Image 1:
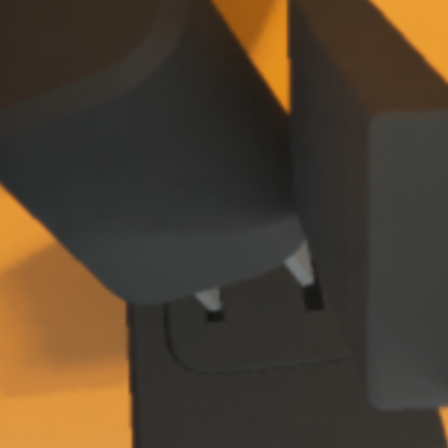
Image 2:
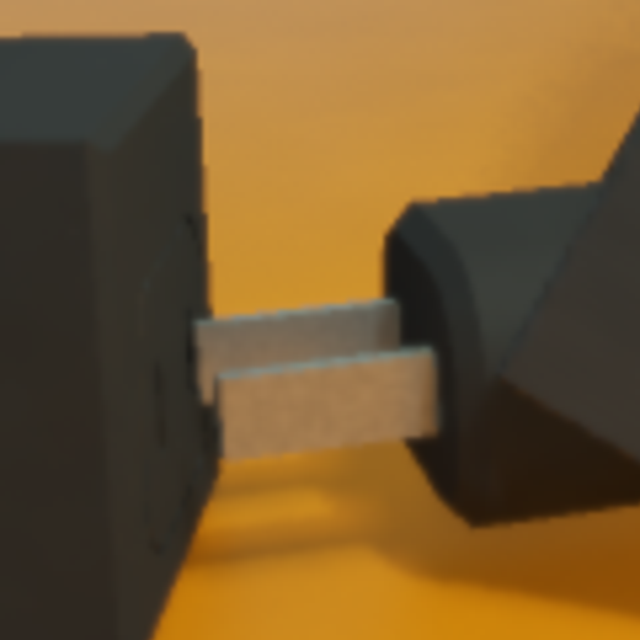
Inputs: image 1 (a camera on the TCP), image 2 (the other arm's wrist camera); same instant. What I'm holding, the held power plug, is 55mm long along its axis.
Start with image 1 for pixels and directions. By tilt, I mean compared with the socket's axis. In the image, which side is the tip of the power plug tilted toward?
Right
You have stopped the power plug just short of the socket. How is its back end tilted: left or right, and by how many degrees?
Left, 17°
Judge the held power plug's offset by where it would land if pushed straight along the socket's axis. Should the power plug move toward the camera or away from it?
toward
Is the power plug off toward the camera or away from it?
away
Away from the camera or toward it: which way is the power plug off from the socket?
away
